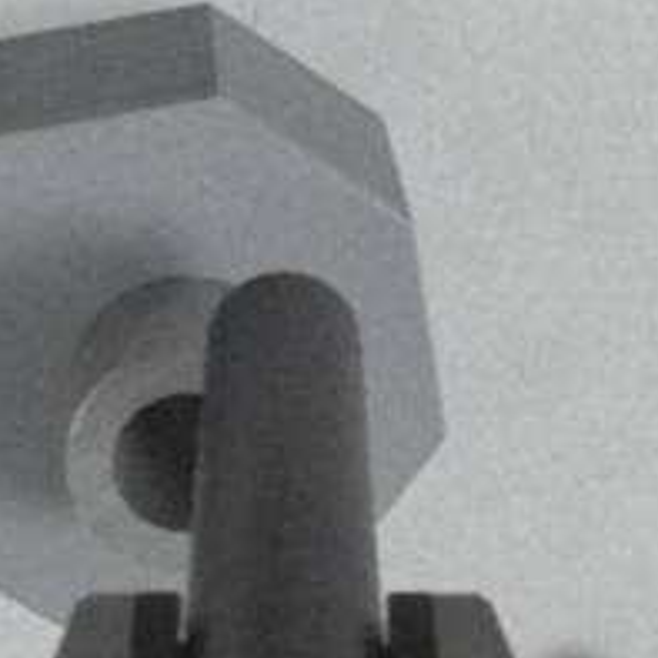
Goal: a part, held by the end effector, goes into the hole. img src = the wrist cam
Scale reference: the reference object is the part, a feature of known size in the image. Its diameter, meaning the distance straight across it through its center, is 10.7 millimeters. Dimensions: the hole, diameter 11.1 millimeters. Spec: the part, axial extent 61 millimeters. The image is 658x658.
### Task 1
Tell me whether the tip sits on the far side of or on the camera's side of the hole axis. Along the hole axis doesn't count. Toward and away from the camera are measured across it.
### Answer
Camera's side
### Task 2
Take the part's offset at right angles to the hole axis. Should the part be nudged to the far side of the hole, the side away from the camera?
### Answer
Yes
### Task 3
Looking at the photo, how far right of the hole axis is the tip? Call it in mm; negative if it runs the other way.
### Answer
7.3
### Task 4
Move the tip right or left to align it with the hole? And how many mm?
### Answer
Left, 7.3 mm
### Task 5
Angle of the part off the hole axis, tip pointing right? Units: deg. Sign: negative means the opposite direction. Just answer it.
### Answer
3.2
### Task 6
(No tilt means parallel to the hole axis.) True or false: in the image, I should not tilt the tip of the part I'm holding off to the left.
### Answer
False
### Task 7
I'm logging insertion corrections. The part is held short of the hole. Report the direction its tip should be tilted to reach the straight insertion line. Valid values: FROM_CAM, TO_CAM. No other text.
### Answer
TO_CAM
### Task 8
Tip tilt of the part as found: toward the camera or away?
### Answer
As found, the tip is tilted 2.4° away from the camera.
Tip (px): (283, 343)
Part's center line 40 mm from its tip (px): (283, 622)
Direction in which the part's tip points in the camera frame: [0.00, -0.28, 0.96]
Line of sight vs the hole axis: 26.8°
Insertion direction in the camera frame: [-0.06, -0.32, 0.95]
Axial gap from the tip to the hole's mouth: 1.7 mm
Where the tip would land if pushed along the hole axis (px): (282, 334)
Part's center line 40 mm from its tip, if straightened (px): (326, 646)
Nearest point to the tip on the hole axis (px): (190, 474)
